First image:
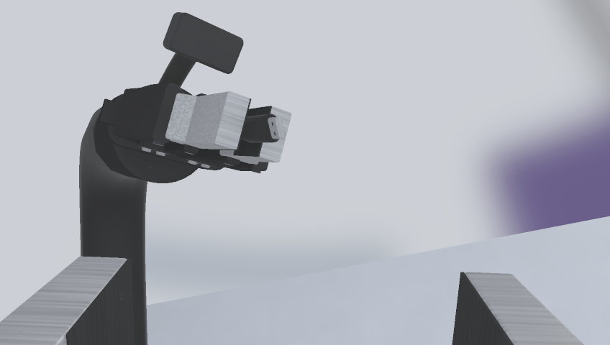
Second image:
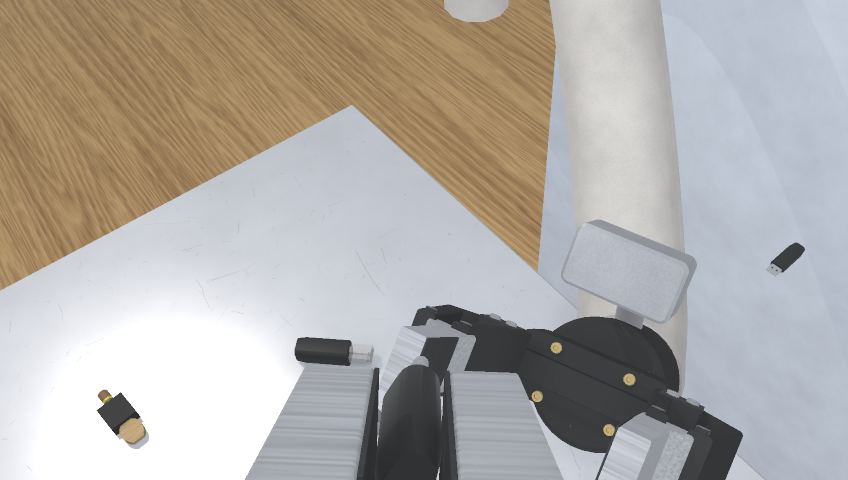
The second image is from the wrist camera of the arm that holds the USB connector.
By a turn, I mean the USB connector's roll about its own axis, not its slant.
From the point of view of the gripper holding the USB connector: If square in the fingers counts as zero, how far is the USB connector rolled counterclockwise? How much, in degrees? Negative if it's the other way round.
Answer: -30.5
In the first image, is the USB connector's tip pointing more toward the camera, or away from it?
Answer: Toward
